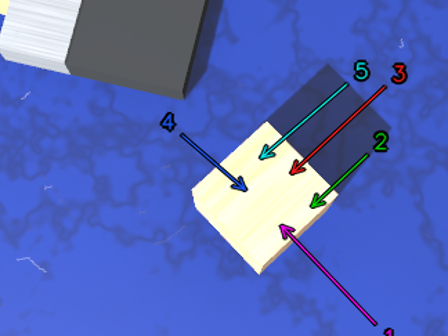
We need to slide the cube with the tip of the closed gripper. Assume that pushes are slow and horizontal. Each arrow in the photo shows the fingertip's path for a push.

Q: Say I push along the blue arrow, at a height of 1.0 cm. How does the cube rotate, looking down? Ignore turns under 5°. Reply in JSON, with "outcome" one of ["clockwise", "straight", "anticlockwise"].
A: {"outcome": "straight"}
